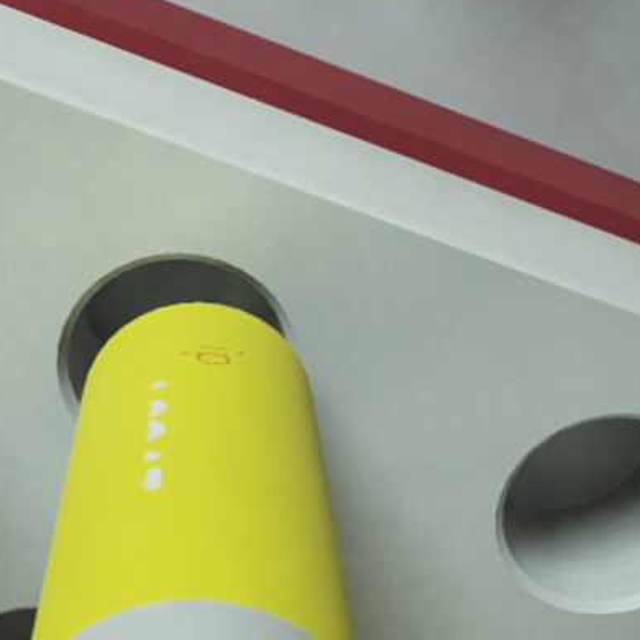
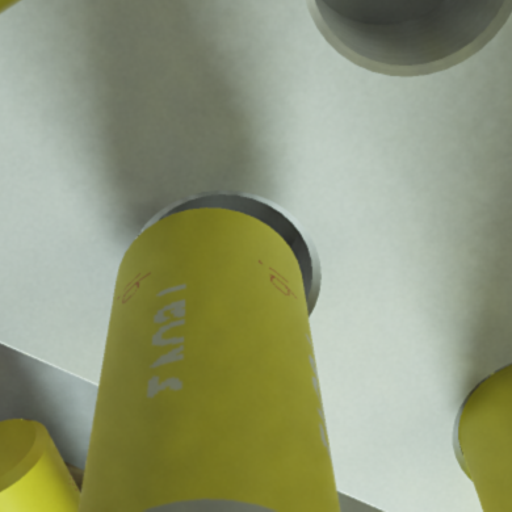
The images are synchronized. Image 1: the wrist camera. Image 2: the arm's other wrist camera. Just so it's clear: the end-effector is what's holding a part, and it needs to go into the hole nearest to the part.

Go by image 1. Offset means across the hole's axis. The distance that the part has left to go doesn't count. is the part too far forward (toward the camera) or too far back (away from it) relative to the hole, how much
too far back, 2.0 mm
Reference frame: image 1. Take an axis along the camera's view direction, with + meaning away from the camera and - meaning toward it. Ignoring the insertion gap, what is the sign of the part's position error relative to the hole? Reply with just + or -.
+
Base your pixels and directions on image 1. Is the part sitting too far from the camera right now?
Yes
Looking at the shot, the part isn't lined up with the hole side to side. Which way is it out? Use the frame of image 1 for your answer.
Right
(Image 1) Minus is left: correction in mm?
-2.4 mm
